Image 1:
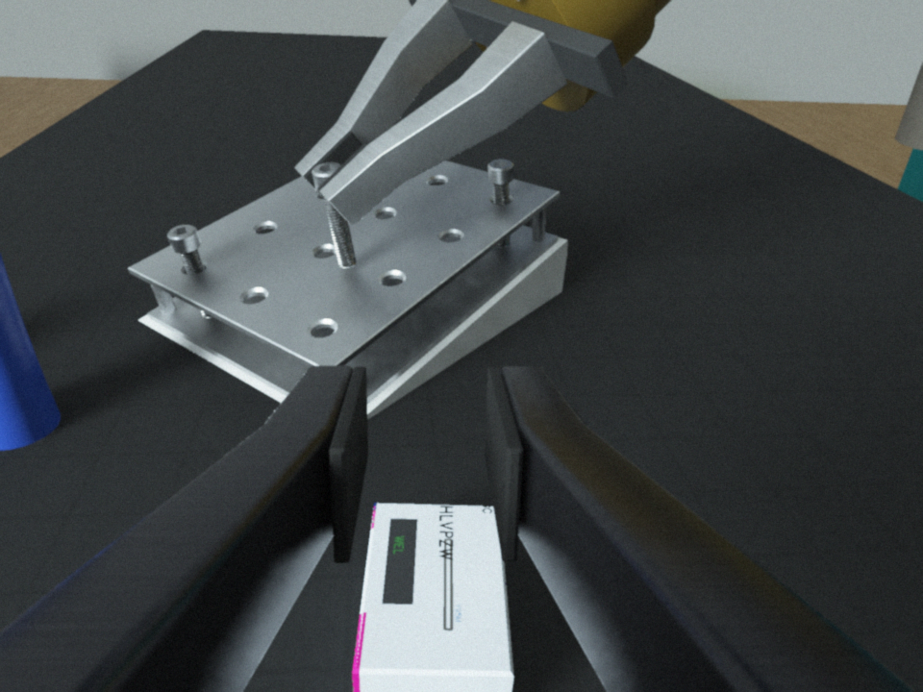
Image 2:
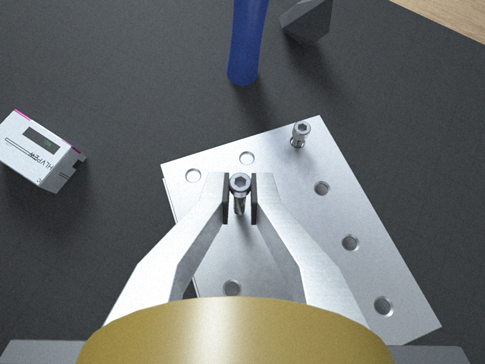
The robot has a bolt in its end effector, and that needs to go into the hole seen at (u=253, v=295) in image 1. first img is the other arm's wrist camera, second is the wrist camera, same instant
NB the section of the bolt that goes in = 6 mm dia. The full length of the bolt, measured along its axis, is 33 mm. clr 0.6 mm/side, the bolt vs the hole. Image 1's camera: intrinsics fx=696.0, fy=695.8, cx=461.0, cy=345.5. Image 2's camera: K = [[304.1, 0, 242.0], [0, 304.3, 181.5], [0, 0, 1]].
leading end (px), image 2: (239, 210)
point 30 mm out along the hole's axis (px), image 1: (228, 210)
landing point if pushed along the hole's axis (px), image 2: (239, 211)
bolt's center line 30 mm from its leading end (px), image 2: (240, 185)
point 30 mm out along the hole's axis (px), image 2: (248, 126)
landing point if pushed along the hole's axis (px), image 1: (348, 268)
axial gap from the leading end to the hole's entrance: 1.9 mm
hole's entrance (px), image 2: (246, 158)
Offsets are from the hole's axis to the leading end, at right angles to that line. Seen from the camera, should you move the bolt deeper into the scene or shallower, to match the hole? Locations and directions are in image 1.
Shallower
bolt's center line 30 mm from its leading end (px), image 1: (329, 178)
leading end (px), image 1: (347, 263)
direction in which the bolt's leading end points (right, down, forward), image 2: [-0.02, 0.43, 0.90]
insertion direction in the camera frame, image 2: [-0.01, 0.41, 0.91]
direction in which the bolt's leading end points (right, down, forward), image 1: [0.08, 0.77, 0.63]
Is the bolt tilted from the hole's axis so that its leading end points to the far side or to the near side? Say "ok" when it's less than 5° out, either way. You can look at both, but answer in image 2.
ok
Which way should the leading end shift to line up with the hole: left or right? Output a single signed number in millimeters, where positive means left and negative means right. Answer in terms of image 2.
-2.9
